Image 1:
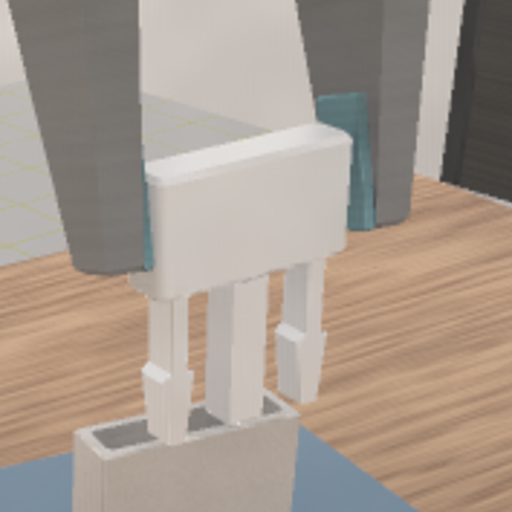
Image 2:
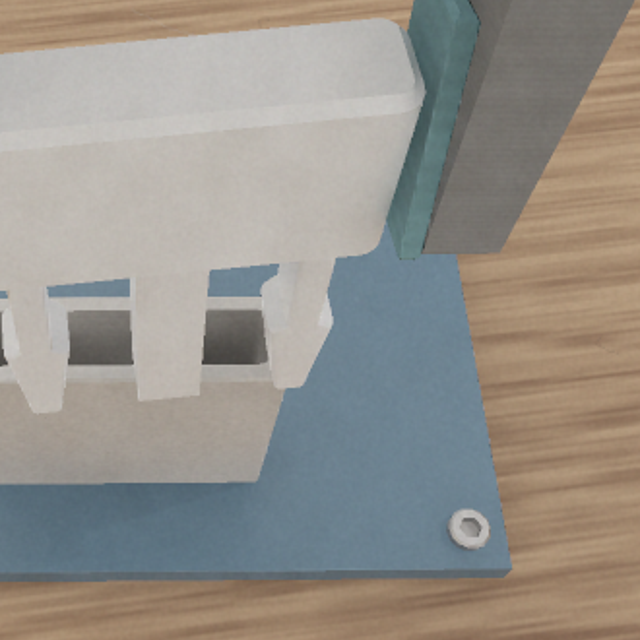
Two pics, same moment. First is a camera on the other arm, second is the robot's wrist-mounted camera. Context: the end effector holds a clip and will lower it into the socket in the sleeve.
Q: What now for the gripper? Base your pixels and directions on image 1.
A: Twist the clip 5° clockwise, as seen from its tail end. Shift the clip 8 mm left and 3 mm to the far side. Then guide it straight in.

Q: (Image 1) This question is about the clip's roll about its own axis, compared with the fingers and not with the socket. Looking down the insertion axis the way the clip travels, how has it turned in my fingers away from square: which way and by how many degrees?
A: Counterclockwise, 5 degrees

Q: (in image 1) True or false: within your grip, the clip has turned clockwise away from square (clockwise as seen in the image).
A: False
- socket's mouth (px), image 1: (188, 421)
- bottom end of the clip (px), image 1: (233, 415)
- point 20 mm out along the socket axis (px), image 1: (194, 317)
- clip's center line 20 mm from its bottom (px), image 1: (237, 308)
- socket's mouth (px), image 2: (122, 337)
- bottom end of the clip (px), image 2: (165, 373)
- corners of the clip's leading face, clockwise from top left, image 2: (28, 361), (294, 334), (304, 386), (32, 414)
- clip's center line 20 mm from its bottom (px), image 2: (167, 276)
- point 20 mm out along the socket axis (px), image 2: (123, 242)
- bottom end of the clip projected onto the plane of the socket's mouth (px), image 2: (164, 386)
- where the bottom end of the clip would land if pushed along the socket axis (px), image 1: (231, 431)
